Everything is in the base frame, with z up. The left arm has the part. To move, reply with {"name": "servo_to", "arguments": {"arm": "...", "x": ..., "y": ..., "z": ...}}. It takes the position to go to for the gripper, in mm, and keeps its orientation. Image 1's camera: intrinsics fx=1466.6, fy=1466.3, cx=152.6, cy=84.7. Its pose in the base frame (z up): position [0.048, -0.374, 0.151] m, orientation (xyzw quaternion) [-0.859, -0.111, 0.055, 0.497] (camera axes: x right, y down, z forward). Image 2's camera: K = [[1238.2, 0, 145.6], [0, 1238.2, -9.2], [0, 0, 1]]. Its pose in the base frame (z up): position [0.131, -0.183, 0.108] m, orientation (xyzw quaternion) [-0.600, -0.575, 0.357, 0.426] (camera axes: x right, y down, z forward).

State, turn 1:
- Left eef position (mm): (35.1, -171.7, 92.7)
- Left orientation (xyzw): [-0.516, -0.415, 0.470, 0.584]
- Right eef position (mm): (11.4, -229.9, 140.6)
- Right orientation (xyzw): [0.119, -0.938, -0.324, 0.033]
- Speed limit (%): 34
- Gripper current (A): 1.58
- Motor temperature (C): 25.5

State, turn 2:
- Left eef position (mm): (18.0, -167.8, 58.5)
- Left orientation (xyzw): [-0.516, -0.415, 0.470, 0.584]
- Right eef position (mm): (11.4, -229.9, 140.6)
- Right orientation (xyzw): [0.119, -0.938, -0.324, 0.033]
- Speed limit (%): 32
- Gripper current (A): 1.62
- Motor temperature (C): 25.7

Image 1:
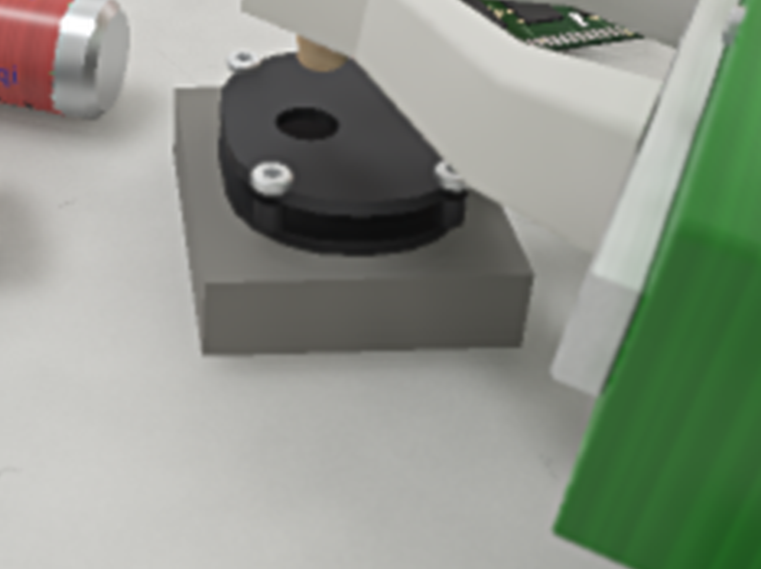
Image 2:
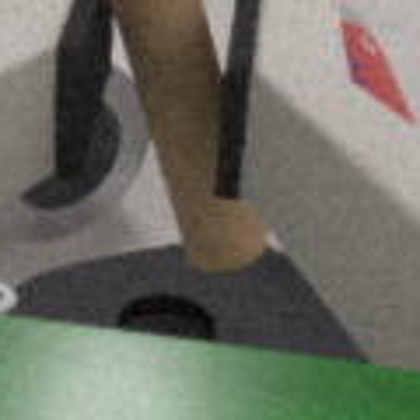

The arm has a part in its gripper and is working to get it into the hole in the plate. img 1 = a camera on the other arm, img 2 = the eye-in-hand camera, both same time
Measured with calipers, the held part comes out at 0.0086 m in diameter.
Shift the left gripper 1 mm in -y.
{"name": "servo_to", "arguments": {"arm": "left", "x": 18.0, "y": -168.8, "z": 58.5}}
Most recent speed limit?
32%
